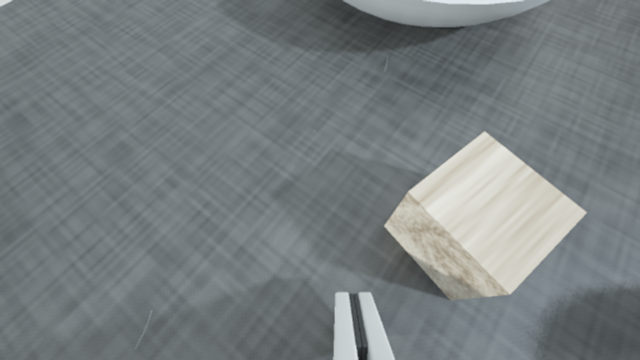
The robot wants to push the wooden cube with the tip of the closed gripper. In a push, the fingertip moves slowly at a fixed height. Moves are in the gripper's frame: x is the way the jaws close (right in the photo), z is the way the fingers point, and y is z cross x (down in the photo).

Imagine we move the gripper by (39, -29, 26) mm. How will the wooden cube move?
It slides, and turns clockwise by about 25° (seen from above).

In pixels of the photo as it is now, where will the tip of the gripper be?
(446, 209)

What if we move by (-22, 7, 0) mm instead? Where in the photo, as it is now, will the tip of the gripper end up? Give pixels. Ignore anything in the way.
(287, 337)
